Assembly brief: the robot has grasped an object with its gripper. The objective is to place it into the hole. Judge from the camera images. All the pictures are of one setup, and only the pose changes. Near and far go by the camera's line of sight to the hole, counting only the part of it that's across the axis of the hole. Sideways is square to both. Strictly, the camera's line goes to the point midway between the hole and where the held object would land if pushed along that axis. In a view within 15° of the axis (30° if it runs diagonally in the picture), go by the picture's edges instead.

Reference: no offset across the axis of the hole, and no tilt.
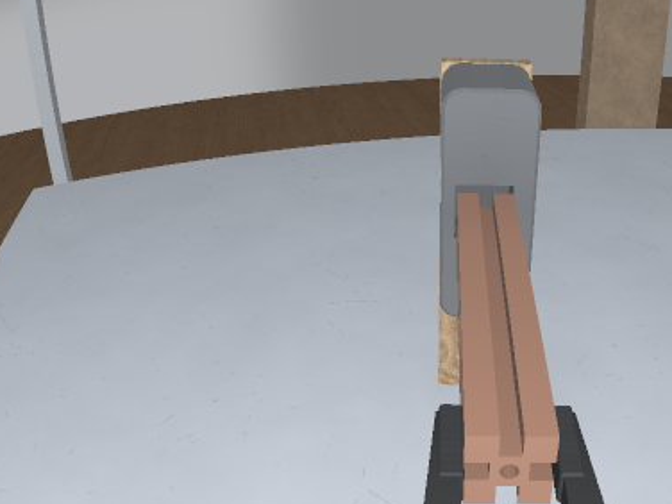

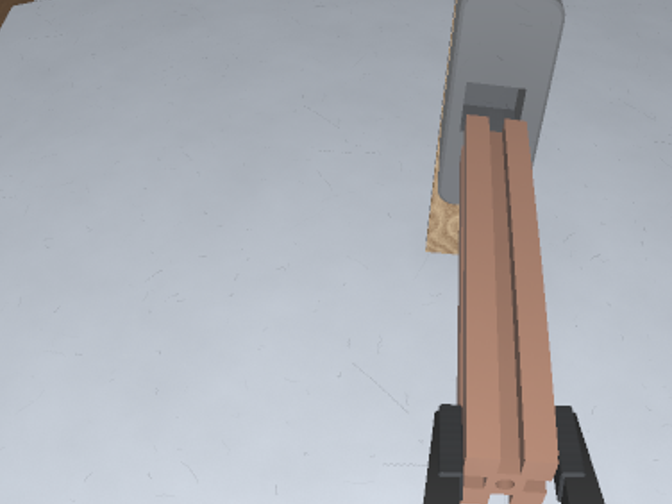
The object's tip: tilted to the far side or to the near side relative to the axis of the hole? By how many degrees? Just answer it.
0°
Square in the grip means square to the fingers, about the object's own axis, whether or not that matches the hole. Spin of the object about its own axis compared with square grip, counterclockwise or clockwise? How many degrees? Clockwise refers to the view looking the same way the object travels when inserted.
5° clockwise
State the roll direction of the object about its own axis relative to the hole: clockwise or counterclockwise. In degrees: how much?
0°
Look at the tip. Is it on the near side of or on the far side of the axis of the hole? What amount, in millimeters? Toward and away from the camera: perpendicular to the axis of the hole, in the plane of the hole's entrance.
0.0 mm
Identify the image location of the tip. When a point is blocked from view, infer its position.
(492, 142)
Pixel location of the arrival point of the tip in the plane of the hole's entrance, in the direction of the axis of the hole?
(491, 110)

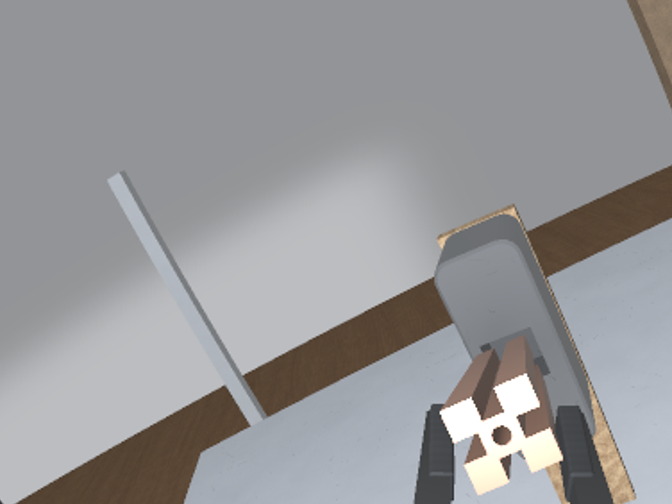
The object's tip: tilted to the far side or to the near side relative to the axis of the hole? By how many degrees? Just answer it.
19° to the far side
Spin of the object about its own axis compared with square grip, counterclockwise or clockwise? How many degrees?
25° counterclockwise
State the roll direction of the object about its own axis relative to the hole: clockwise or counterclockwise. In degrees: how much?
1° counterclockwise
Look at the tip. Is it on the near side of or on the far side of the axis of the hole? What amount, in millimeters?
0.9 mm to the far side
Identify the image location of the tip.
(510, 368)
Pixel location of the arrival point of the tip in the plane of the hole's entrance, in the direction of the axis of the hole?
(511, 361)

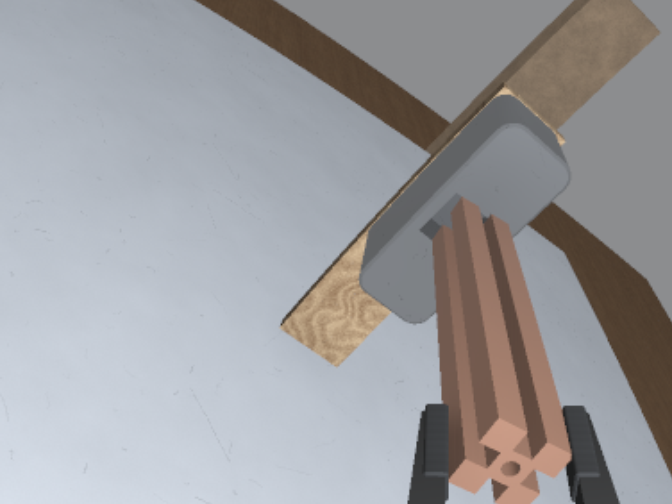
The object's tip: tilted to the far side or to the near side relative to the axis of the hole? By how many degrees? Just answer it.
2° to the far side
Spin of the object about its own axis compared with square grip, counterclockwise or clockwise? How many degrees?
32° clockwise
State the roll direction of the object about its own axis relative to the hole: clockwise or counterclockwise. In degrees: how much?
9° counterclockwise
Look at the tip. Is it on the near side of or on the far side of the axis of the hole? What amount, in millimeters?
5.4 mm to the near side
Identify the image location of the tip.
(470, 231)
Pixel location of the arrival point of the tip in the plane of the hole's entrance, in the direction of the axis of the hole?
(468, 215)

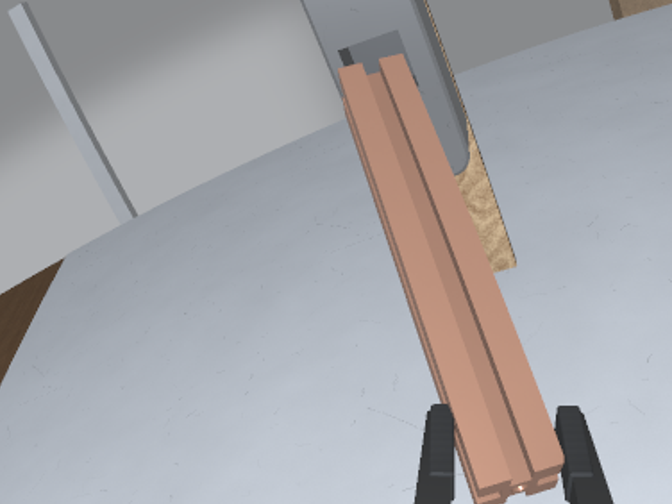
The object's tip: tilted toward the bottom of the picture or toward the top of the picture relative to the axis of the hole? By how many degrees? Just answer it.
29° up
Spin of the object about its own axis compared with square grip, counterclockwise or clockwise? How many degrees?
1° counterclockwise
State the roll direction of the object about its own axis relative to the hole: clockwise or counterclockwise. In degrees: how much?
13° clockwise
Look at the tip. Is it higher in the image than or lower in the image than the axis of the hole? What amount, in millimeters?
0.1 mm lower
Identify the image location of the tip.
(372, 84)
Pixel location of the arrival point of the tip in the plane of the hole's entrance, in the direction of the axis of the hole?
(378, 68)

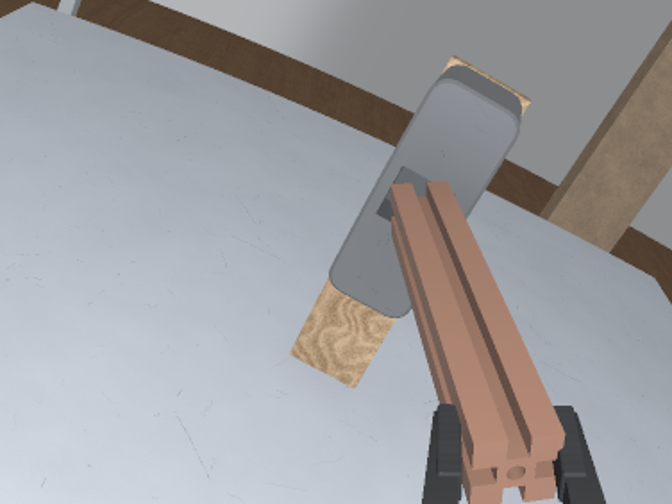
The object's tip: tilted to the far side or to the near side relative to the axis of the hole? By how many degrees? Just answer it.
0°
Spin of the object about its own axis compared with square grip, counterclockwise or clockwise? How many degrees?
1° clockwise
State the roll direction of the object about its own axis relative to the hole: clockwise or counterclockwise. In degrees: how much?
28° counterclockwise
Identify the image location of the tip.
(418, 208)
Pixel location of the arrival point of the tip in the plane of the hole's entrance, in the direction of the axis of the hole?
(420, 204)

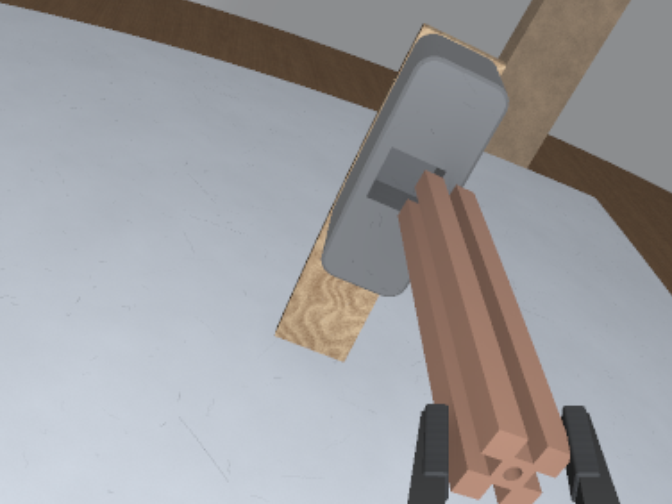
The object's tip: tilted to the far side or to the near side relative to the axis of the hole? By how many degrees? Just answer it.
2° to the near side
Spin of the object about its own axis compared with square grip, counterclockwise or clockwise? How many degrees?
30° clockwise
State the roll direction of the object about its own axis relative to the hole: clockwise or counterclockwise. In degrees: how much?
3° clockwise
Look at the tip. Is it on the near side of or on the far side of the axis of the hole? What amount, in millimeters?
6.6 mm to the far side
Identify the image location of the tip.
(435, 204)
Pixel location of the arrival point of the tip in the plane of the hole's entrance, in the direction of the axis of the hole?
(435, 200)

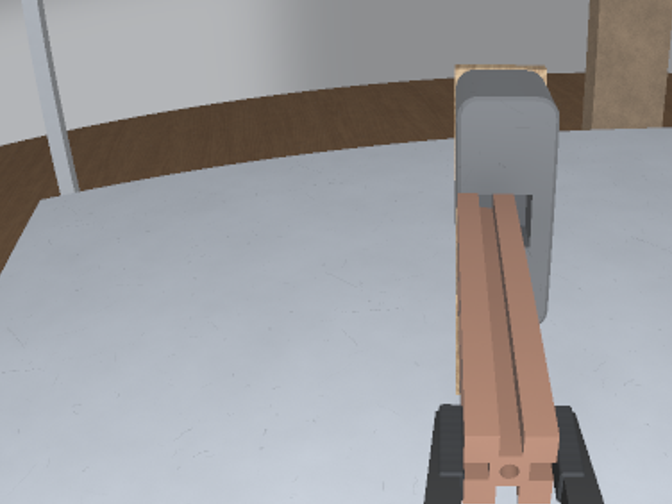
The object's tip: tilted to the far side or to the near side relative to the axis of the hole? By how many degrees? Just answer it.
0°
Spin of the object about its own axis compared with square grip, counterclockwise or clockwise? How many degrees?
0°
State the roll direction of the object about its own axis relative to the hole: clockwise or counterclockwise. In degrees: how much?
1° clockwise
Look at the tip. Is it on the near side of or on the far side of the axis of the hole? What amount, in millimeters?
2.0 mm to the near side
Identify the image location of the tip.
(484, 218)
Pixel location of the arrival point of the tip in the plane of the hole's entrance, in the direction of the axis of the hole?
(484, 218)
